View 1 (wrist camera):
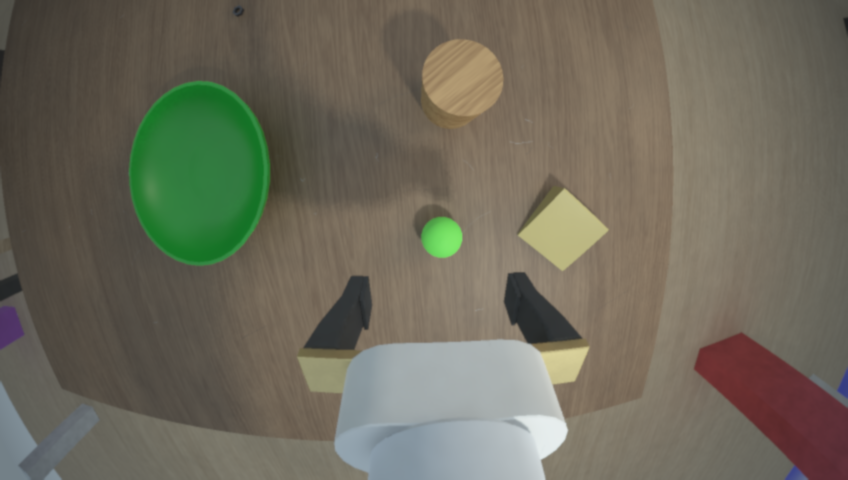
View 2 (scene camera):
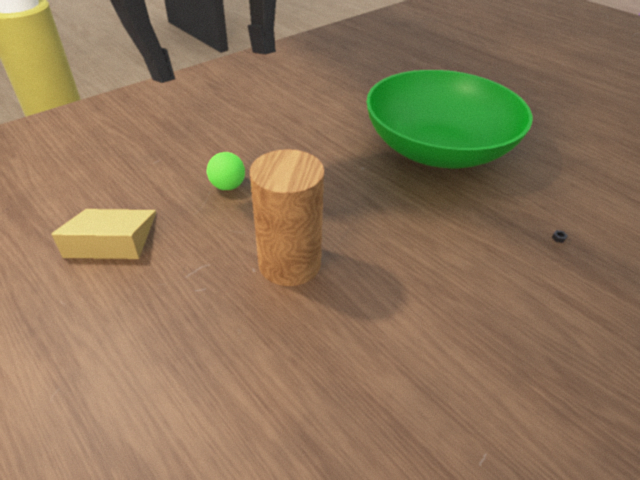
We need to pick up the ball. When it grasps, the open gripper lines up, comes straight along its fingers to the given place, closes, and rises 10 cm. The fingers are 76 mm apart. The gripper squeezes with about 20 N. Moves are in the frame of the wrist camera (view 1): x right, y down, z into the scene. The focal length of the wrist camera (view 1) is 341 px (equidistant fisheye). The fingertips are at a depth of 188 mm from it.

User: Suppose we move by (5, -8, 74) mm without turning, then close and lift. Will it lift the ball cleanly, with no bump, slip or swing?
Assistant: No

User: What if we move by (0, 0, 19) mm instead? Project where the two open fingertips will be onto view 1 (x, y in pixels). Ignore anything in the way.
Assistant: (375, 286) and (498, 283)

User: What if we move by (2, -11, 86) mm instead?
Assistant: (389, 262) and (482, 260)
